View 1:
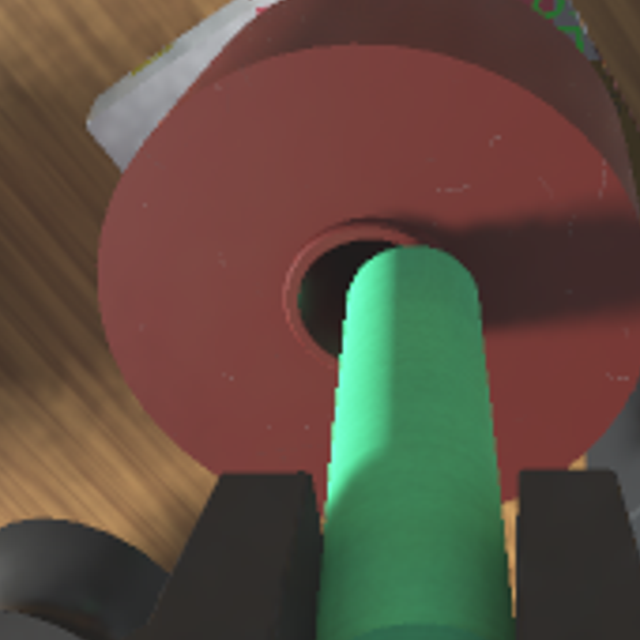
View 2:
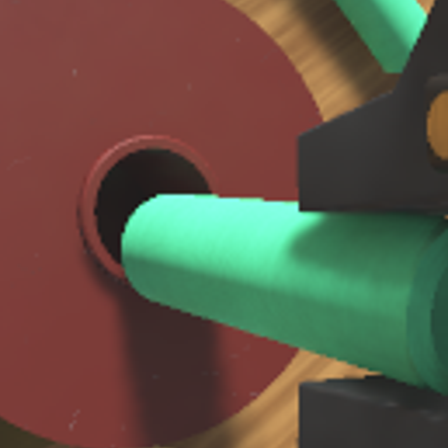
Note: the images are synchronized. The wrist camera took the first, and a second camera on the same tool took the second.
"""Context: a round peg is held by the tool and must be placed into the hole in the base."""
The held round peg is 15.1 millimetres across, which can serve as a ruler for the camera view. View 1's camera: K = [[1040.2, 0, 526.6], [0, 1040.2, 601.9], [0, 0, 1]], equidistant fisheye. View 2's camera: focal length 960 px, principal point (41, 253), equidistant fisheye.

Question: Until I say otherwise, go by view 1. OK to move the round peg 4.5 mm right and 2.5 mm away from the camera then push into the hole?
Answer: No. That move goes the wrong way. Swing the round peg's back end 4° left and 4° away from the camera, pivoting on its tip. Move the round peg 4.5 mm left and 2.5 mm away from the camera. Then push it straight in.
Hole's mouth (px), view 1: (373, 306)
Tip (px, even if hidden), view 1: (413, 299)
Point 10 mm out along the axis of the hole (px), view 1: (362, 352)
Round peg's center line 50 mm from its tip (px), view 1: (415, 596)
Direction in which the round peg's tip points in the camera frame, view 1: [-0.09, -0.69, 0.71]
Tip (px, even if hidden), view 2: (167, 248)
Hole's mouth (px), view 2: (156, 212)
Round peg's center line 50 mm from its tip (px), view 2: (397, 294)
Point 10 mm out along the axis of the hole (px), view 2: (185, 209)
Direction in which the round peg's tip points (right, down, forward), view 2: [-0.31, -0.09, 0.95]
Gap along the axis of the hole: 0.8 mm
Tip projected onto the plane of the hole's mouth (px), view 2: (165, 248)
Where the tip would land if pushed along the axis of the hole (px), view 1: (413, 295)
